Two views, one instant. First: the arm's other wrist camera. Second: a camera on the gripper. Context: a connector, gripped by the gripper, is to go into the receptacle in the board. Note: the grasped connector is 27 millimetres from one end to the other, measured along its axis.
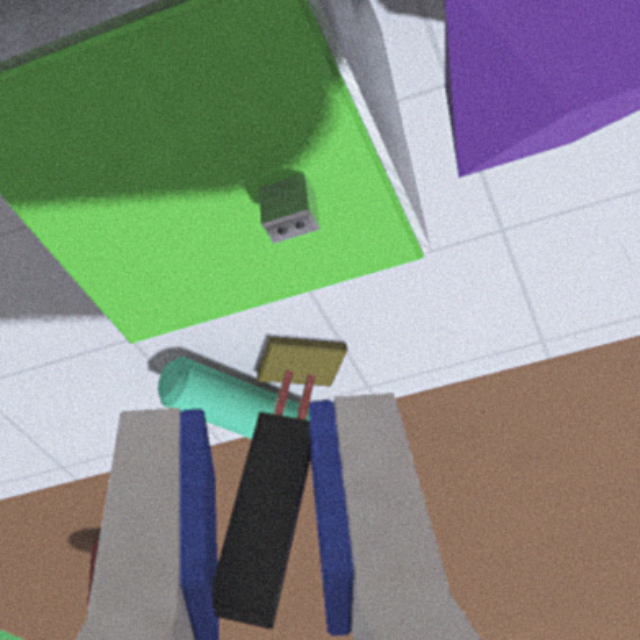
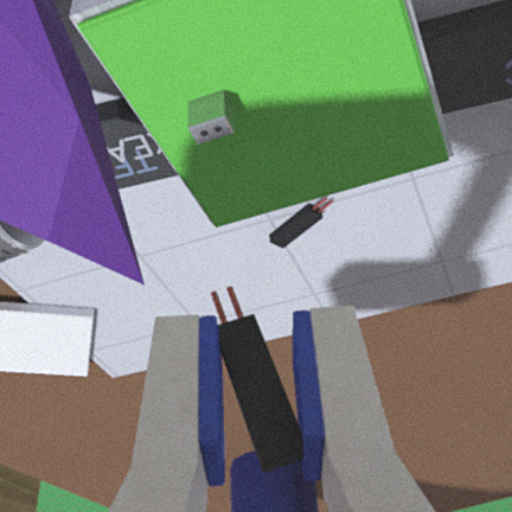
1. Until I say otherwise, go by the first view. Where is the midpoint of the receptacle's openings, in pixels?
[290, 229]
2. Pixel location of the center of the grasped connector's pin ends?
[299, 374]
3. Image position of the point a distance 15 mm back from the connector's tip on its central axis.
[269, 496]
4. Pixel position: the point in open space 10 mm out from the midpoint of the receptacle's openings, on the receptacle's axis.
[296, 286]
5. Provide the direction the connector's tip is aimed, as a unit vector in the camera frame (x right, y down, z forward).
[0.24, -0.70, 0.67]
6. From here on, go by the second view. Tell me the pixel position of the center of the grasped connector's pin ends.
[221, 290]
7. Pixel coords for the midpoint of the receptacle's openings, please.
[211, 131]
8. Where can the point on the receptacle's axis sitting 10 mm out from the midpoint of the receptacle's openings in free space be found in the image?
[211, 174]
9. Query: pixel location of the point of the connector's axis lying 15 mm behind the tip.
[253, 376]
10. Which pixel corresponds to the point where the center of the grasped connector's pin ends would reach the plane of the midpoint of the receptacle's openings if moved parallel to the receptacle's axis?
[218, 159]
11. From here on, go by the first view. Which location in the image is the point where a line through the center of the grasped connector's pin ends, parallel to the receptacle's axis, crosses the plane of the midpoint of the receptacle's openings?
[282, 194]
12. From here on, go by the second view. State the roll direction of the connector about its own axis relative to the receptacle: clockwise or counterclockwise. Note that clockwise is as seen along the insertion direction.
Clockwise
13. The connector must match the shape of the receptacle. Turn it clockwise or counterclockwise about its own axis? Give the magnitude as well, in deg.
19° counterclockwise
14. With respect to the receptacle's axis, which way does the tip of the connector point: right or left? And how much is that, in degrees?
16° left
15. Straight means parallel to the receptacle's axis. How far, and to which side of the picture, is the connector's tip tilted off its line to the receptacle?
16° to the left
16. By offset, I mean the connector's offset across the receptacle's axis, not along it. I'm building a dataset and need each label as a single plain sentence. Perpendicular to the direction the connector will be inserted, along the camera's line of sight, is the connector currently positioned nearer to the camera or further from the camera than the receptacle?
It is positioned further from the camera.
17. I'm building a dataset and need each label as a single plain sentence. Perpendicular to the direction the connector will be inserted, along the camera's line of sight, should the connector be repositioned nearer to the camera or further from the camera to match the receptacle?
It should be repositioned nearer to the camera.
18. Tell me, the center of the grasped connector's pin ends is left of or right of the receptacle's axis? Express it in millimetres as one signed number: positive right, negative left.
+1
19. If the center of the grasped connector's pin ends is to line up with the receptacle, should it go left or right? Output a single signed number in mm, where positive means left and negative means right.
+1
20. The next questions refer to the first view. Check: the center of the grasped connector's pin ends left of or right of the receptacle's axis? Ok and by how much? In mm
1 mm left
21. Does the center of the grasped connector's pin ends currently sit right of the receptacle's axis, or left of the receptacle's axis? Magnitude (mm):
1 mm left
